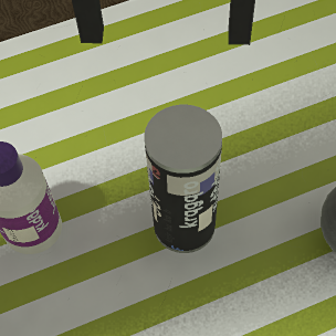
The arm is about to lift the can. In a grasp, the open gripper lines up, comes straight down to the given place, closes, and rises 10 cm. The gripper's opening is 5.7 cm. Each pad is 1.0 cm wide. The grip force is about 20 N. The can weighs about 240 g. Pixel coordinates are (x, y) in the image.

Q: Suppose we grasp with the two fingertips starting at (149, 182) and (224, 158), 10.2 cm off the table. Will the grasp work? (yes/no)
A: yes
